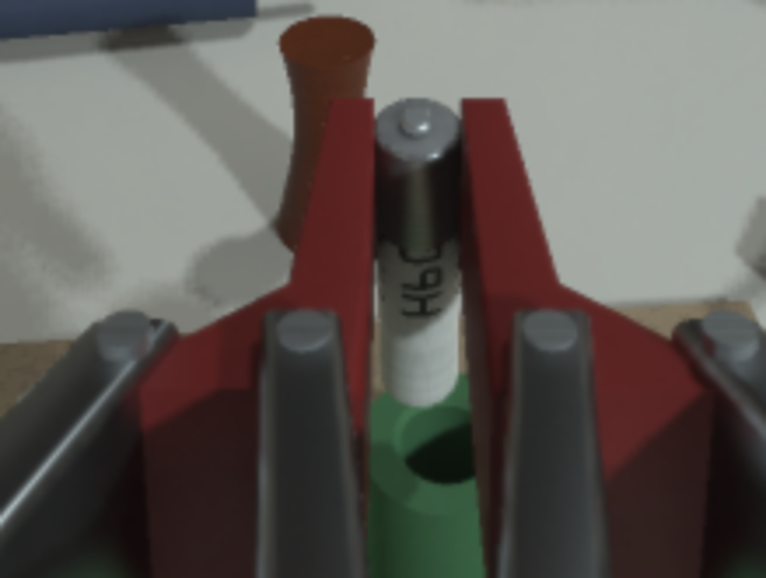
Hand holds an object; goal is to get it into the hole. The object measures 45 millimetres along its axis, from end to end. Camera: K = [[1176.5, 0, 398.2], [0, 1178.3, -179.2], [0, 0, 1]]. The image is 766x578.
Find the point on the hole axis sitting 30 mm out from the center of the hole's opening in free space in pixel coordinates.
x=447, y=267

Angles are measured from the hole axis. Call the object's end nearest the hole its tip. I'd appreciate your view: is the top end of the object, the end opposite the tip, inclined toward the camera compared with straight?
Yes

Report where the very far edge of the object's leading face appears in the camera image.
x=419, y=341

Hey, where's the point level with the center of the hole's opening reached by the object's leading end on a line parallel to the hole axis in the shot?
x=419, y=441

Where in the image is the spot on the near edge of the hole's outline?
x=445, y=479

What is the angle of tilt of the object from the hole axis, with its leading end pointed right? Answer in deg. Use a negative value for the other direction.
0.2

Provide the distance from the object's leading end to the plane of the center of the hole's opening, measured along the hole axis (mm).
12.4

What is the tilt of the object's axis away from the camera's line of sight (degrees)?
37.0

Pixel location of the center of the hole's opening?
x=445, y=438

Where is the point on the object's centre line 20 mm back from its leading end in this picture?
x=418, y=269

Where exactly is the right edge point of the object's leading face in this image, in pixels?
x=456, y=373

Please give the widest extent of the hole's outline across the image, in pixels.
93

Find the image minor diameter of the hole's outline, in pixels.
78

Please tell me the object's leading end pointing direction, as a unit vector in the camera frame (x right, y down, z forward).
[0.01, 0.88, 0.47]

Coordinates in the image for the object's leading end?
x=419, y=373

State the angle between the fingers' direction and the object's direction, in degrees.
76.5

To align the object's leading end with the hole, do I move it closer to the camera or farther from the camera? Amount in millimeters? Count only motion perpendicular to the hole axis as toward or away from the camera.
0.5 mm farther

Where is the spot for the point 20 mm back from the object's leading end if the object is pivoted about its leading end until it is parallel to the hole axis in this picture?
x=418, y=255
